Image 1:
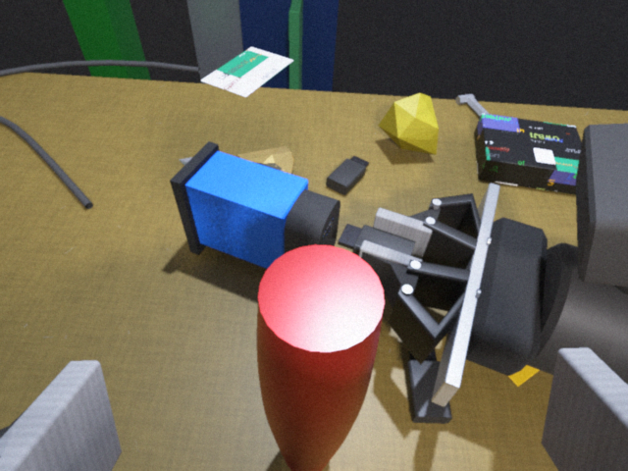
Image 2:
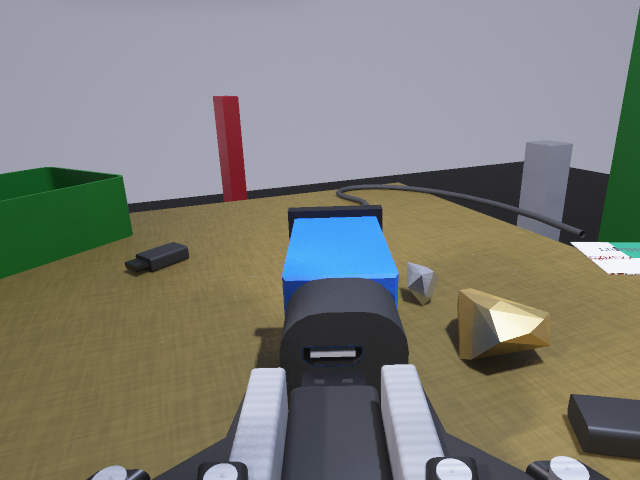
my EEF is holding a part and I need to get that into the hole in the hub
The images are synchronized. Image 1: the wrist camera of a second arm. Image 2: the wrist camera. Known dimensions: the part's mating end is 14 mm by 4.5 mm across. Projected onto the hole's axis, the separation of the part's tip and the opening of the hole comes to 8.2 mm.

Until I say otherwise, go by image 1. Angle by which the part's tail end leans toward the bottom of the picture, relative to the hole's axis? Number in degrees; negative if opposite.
0
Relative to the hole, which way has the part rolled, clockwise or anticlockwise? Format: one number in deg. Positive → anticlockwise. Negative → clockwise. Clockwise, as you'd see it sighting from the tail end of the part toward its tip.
0
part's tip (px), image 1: (342, 234)
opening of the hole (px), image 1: (328, 229)
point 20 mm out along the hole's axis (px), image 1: (362, 241)
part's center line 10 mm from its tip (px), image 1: (359, 240)
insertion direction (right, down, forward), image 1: [-0.92, -0.32, 0.23]
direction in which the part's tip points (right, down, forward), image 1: [-0.92, -0.32, 0.23]
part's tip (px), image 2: (333, 377)
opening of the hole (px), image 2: (332, 356)
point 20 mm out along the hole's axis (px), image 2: (334, 412)
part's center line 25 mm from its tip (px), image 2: (336, 465)
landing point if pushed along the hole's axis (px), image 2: (332, 357)
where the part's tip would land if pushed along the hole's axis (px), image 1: (328, 230)
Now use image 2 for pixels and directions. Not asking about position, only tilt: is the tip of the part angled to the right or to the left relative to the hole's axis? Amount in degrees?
0 degrees
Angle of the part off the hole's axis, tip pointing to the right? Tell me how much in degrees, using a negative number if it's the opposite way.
0
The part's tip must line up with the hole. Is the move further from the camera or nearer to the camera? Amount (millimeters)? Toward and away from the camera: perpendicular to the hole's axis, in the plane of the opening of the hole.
nearer, 0.2 mm
